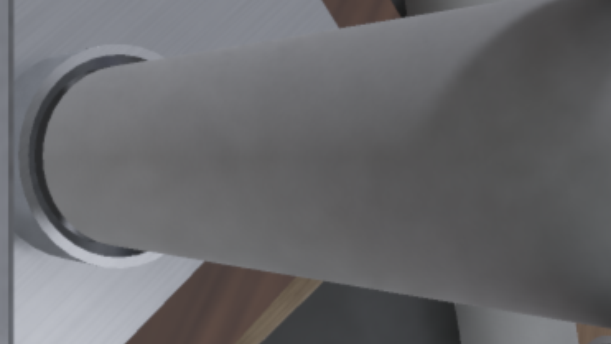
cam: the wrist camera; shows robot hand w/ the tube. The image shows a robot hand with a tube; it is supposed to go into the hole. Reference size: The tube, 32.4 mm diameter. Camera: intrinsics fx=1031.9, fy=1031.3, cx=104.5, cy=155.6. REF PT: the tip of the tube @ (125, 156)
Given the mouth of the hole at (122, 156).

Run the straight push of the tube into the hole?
Yes. It's lined up and straight, so push it straight in.
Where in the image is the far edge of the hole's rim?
(199, 156)
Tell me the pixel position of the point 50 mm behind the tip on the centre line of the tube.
(298, 156)
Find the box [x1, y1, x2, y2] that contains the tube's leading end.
[43, 66, 201, 245]
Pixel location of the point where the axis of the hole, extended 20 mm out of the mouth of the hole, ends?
(179, 156)
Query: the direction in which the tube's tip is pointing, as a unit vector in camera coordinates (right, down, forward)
[-0.46, 0.00, 0.89]
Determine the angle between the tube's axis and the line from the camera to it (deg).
28.2°
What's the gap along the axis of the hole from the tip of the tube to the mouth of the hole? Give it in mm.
1 mm
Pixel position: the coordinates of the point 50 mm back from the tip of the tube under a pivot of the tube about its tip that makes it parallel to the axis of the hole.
(298, 156)
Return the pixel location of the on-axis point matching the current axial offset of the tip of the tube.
(125, 156)
